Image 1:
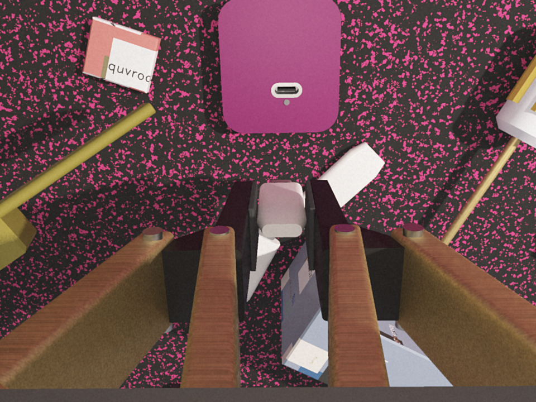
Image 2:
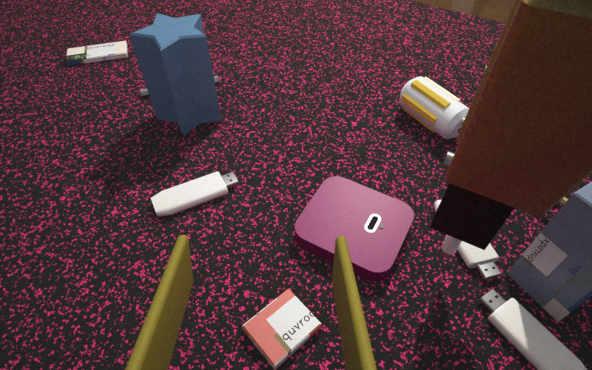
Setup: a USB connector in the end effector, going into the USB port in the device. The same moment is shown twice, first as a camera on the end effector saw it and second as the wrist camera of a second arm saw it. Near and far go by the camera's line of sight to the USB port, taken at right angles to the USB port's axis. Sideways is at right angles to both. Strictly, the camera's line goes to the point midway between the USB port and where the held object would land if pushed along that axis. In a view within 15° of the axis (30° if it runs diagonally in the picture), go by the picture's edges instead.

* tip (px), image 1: (280,182)
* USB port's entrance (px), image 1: (286,90)
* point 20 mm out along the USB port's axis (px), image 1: (287,99)
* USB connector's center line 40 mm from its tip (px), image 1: (281,227)
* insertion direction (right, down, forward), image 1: [0.02, -0.36, 0.93]
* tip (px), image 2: (446,249)
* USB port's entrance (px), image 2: (372,223)
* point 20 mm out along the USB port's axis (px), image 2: (380,194)
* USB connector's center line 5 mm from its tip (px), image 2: (450,243)
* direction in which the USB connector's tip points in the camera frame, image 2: [-0.01, 0.66, 0.75]
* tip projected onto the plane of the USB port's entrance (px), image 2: (441,258)
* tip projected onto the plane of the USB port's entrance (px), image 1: (280,177)
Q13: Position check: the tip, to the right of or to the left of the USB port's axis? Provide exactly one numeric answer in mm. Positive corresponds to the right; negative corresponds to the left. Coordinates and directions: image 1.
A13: -2
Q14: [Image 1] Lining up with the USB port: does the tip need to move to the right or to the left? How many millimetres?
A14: right, 2 mm
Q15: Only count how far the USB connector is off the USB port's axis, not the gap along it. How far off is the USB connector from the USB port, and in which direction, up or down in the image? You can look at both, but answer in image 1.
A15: 32 mm down
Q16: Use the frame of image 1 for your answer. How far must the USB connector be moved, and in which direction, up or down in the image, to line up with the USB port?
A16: 32 mm up
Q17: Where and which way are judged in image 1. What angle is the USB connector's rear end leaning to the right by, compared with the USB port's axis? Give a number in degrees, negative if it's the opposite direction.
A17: 0
